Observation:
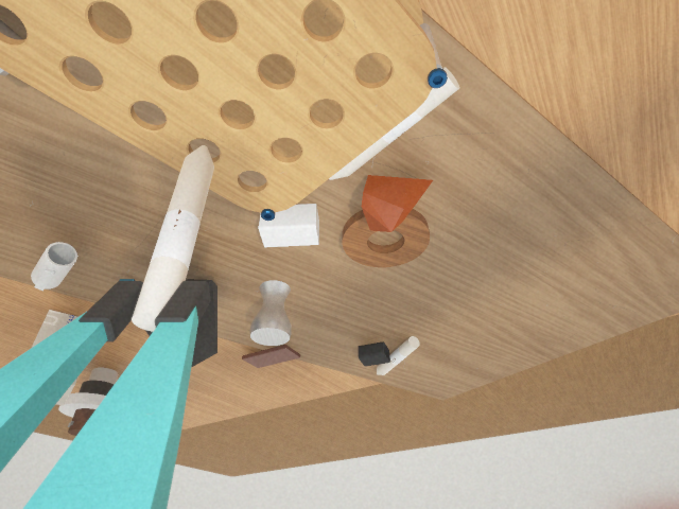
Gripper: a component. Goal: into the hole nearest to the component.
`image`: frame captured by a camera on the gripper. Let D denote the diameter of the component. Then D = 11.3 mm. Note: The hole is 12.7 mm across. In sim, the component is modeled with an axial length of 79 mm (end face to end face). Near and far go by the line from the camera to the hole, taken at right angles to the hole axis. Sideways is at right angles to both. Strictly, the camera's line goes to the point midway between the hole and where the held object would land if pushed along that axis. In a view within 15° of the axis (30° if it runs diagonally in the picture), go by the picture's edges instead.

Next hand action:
Shift the component 2.9 mm further from the camera. Then guide it straight in.
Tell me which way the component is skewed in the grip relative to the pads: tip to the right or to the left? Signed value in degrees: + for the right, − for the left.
-0.4
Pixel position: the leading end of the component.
(204, 148)
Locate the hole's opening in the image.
(204, 152)
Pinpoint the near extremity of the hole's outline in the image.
(207, 140)
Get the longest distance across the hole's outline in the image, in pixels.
33 px
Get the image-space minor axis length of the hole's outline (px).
23 px
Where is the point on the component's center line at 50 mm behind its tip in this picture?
(175, 245)
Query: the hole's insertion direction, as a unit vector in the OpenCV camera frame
[-0.01, -0.79, 0.61]
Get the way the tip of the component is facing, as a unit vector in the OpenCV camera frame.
[-0.01, -0.79, 0.61]
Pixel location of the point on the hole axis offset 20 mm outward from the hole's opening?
(194, 186)
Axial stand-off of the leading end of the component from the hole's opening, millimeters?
0.8 mm
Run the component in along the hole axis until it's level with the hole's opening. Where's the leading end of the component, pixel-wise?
(204, 146)
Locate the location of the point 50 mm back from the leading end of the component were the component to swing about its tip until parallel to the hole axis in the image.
(175, 245)
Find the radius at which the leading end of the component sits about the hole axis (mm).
3.0 mm
